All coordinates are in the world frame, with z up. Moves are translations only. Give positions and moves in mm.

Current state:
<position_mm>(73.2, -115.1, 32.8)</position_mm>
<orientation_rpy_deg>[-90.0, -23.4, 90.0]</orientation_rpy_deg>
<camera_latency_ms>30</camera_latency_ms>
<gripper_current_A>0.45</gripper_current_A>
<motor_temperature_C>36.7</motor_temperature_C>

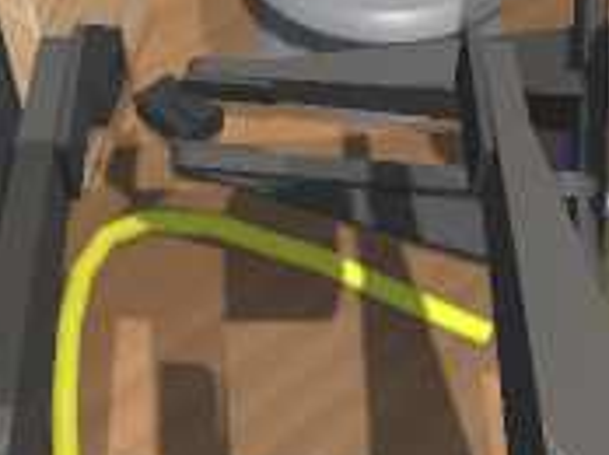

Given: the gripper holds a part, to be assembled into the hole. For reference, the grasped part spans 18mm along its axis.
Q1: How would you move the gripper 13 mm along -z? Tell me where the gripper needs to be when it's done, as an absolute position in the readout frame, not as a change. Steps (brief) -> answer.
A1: Now at (73.2, -115.1, 32.8)
Move by (0.0, 0.0, -13.0)
x: 73.2 + 0.0 = 73.2
y: -115.1 + 0.0 = -115.1
z: 32.8 - 13.0 = 19.8
Final answer: (73.2, -115.1, 19.8)
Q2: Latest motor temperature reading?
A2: 36.7 C
